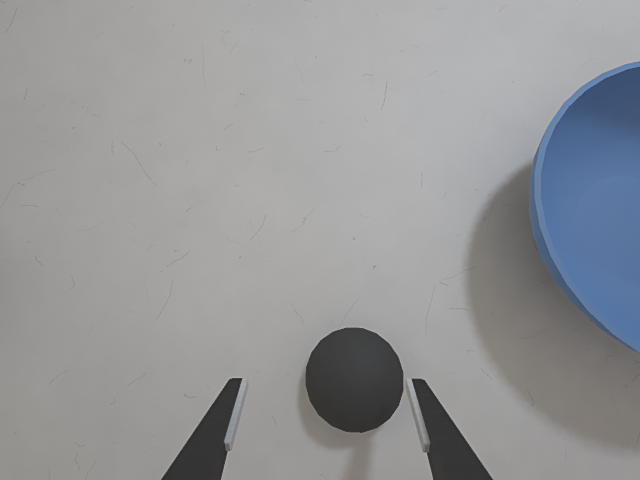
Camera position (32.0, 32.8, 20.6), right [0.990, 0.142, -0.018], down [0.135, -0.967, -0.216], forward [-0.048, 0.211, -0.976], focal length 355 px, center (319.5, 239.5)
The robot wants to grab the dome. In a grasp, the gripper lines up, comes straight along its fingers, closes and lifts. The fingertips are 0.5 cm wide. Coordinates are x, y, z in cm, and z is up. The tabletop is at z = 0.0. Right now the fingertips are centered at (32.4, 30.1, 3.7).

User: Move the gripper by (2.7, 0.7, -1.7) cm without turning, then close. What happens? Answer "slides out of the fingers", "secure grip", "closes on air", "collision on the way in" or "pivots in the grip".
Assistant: slides out of the fingers

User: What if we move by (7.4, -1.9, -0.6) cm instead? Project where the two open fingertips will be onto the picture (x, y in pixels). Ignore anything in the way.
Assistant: (406, 449) and (566, 450)

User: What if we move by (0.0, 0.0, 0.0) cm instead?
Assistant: (248, 382) and (405, 382)

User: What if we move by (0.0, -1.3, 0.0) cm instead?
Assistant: (242, 412) and (402, 413)

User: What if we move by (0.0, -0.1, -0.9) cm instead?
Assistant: (252, 380) and (400, 381)
